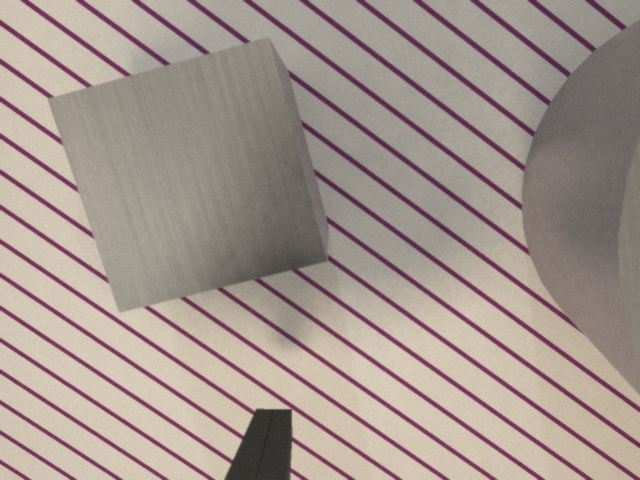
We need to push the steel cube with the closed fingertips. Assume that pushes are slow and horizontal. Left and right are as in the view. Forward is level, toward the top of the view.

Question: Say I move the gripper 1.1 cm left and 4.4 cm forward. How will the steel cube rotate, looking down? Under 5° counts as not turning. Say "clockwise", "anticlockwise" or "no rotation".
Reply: no rotation

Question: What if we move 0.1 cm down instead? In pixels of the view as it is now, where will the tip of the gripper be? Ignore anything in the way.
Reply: (275, 418)

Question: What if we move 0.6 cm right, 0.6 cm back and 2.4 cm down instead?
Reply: (306, 397)

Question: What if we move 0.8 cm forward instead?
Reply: (274, 388)

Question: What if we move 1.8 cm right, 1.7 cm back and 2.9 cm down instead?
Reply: (344, 423)

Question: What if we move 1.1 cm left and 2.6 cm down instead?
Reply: (248, 375)
